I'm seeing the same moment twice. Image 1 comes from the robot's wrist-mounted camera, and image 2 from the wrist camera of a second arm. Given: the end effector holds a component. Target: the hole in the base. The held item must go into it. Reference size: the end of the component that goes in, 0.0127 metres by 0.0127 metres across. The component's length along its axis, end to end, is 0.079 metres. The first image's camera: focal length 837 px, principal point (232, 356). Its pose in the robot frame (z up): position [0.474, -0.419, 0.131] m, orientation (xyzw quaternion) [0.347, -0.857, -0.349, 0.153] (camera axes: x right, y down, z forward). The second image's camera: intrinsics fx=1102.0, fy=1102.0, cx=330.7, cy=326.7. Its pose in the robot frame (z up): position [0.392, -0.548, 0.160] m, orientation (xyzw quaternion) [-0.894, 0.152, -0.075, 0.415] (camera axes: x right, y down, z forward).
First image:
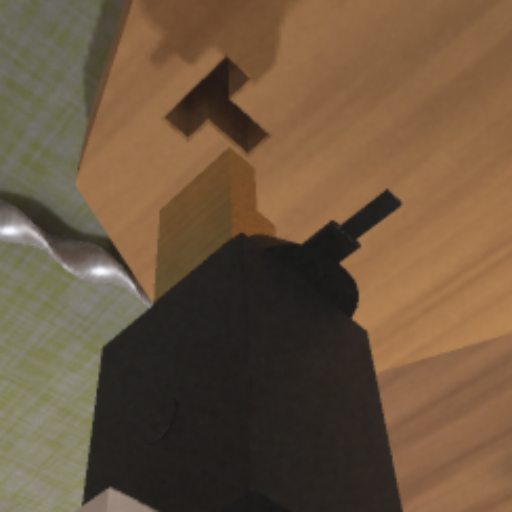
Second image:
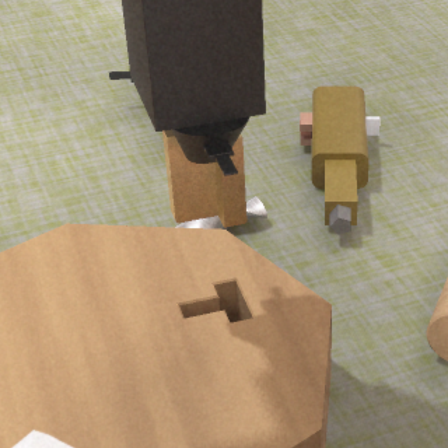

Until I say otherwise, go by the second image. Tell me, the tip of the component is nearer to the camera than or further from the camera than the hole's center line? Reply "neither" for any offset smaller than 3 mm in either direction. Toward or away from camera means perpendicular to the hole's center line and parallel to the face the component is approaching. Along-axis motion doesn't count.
neither

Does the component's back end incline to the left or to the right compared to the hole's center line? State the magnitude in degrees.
0°
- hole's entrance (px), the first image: (227, 117)
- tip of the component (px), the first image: (230, 205)
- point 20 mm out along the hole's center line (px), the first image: (229, 194)
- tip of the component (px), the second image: (205, 212)
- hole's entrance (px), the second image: (213, 304)
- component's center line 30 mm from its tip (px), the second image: (194, 68)
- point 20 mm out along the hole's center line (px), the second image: (206, 223)
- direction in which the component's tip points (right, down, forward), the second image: [-0.01, 0.76, 0.64]
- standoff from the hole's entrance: 22.5 mm
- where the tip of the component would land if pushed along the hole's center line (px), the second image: (213, 304)
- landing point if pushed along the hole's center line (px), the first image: (227, 117)
